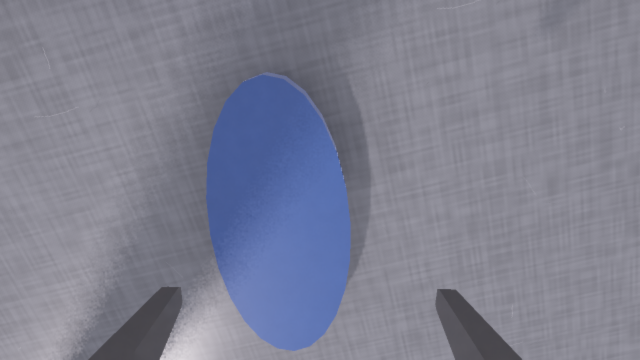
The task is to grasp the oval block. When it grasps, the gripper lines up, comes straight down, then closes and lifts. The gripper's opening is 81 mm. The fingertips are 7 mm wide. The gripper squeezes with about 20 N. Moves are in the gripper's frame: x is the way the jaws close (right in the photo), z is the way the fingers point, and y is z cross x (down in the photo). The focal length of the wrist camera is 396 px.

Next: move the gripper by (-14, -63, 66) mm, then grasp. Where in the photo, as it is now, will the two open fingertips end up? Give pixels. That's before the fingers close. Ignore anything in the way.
(183, 72) and (375, 76)

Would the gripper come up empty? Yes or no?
Yes
